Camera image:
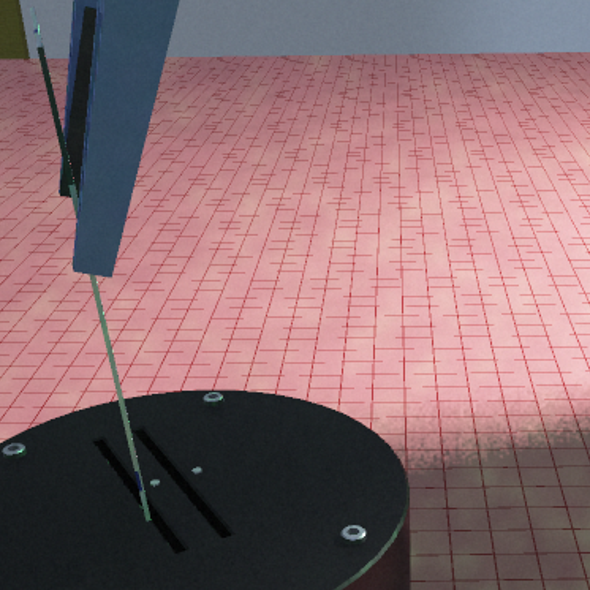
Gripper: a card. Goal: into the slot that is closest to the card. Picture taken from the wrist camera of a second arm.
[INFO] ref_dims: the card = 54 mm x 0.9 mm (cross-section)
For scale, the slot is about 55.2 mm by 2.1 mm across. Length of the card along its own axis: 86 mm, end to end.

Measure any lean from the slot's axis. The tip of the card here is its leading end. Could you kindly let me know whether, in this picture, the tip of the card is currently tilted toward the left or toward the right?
The tip is tilted toward the right.

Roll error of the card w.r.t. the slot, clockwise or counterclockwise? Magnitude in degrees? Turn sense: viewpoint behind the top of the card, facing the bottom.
clockwise, 13°

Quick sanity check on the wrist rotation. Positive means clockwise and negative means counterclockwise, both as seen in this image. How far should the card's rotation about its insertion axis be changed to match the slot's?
-13°

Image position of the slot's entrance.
(135, 489)

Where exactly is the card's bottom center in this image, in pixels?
(134, 454)

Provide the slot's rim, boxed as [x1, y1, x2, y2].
[93, 437, 186, 551]

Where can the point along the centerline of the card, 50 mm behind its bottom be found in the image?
(82, 228)

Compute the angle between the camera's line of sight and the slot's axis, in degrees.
60°

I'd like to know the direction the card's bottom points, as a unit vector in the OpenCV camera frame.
[0.06, 0.86, 0.51]

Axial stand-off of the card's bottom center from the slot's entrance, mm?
9.3 mm

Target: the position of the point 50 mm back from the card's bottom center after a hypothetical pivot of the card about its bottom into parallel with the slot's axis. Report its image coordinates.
(96, 226)

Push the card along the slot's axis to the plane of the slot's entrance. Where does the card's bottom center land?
(140, 491)
